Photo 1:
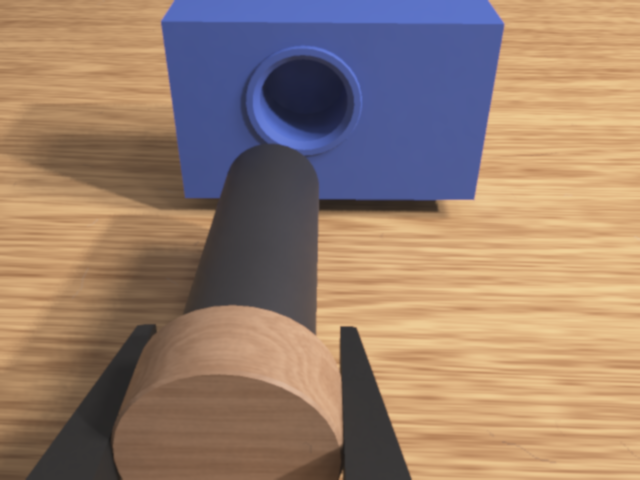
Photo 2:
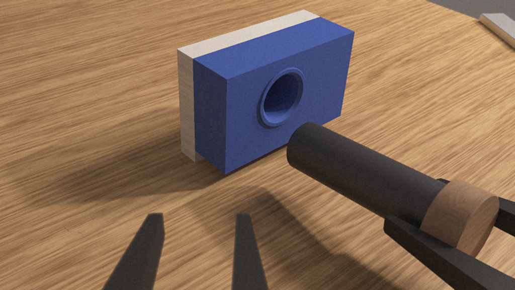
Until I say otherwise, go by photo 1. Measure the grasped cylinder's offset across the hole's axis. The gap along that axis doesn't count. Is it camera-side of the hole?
No.
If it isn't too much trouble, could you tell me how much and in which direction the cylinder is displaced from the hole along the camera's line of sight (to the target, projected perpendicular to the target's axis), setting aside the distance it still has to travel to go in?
15 mm away from the camera
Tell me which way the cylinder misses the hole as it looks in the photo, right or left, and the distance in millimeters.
Left, 7 millimeters
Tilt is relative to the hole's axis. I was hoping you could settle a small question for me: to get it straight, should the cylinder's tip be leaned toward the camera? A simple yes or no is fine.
Yes
